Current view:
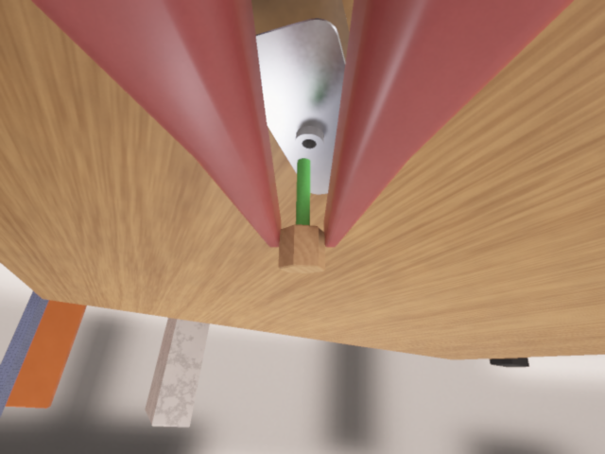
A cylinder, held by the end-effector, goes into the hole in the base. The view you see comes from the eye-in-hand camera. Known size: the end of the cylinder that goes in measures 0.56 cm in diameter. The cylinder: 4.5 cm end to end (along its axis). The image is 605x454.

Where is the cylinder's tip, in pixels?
(303, 161)
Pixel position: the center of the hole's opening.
(309, 143)
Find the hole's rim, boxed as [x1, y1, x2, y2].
[301, 138, 316, 148]
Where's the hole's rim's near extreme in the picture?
(309, 138)
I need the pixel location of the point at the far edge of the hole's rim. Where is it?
(308, 148)
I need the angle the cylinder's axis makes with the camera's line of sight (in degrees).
61.9
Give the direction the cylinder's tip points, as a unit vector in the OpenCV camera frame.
[0.02, -0.96, 0.29]
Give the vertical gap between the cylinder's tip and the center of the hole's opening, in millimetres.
11.5
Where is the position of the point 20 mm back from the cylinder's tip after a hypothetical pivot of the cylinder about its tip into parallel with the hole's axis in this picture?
(299, 203)
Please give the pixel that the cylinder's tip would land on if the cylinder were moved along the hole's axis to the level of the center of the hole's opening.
(305, 139)
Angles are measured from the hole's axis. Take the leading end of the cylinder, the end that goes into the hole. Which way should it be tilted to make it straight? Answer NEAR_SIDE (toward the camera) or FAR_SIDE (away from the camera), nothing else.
FAR_SIDE
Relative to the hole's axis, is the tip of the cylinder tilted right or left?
Left
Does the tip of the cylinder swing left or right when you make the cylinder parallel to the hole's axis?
Right
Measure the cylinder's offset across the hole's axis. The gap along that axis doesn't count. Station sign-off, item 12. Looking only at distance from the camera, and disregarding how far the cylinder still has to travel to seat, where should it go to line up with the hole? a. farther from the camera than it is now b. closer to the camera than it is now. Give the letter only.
a
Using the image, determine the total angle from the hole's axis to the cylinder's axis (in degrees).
9.6
